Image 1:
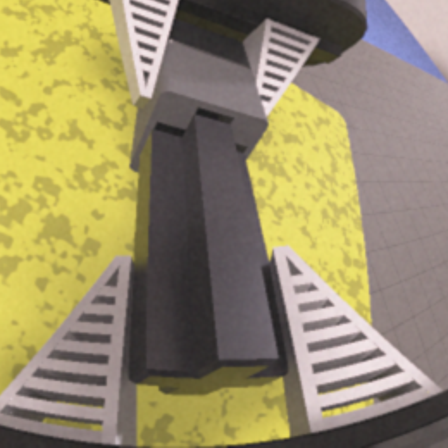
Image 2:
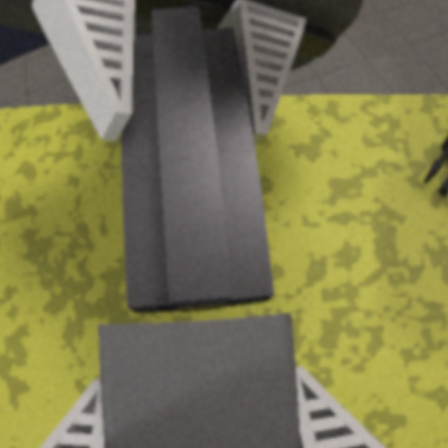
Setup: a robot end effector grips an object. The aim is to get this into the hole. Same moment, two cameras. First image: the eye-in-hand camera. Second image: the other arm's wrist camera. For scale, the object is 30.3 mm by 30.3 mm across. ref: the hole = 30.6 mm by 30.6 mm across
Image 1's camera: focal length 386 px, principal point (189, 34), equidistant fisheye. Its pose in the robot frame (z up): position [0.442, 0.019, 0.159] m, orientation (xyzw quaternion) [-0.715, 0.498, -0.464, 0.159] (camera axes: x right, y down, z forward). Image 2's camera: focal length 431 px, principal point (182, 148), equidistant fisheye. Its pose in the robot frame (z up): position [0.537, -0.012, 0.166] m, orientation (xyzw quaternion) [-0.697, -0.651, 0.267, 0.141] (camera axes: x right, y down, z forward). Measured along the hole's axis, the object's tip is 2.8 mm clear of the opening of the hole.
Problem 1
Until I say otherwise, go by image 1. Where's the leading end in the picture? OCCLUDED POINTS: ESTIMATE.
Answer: (192, 152)
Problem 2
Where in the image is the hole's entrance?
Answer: (196, 148)
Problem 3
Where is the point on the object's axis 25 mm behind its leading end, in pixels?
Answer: (197, 216)
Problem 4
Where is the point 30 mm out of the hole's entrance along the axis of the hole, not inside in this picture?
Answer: (201, 224)
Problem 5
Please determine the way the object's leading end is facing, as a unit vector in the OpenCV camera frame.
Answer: [-0.05, -0.44, 0.90]
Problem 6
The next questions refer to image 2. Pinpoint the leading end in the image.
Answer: (201, 309)
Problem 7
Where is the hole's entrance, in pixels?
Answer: (195, 322)
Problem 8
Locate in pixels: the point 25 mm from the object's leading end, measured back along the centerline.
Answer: (191, 199)
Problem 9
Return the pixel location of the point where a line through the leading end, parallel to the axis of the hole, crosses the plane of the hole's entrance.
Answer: (202, 321)
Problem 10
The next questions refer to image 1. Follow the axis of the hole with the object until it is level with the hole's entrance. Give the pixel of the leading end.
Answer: (192, 146)
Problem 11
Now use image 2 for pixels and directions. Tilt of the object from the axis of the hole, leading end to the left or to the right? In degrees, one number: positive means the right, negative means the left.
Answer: 1
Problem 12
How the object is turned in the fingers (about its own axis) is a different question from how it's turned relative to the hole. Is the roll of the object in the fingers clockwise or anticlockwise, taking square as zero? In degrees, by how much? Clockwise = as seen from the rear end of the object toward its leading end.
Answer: 25° clockwise
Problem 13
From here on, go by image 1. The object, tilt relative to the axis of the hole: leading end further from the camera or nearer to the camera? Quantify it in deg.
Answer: 0°
